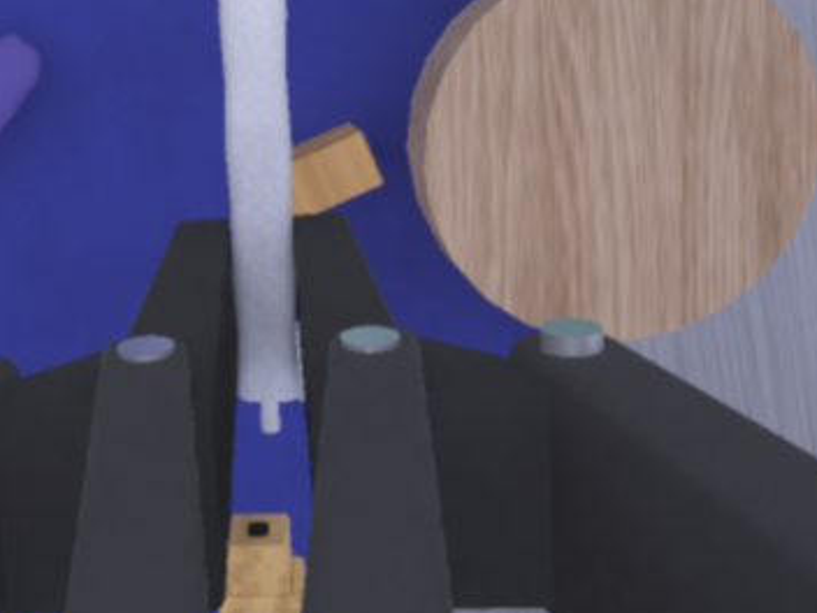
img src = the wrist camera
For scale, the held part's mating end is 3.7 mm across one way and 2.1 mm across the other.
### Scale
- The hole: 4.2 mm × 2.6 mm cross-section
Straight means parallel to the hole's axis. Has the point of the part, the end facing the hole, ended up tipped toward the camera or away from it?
Away from it

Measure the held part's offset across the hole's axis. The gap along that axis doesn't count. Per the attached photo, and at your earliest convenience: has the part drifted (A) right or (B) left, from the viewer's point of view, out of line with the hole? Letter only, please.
A

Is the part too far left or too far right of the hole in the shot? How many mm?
Right, 2.5 mm

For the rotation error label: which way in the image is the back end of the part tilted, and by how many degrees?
Right, 2°
